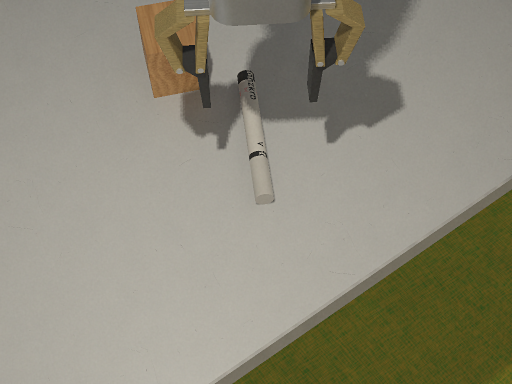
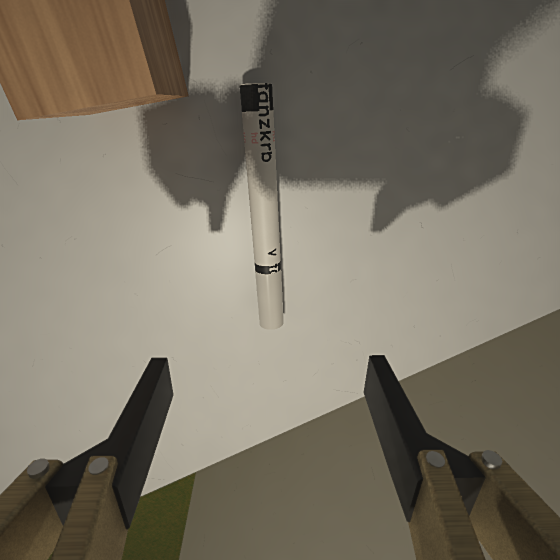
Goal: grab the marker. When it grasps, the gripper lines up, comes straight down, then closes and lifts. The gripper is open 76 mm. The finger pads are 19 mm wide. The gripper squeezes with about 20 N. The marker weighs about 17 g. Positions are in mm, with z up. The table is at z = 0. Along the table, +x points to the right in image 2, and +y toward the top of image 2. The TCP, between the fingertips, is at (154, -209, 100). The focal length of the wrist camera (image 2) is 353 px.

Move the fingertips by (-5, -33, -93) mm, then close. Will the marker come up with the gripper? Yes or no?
Yes
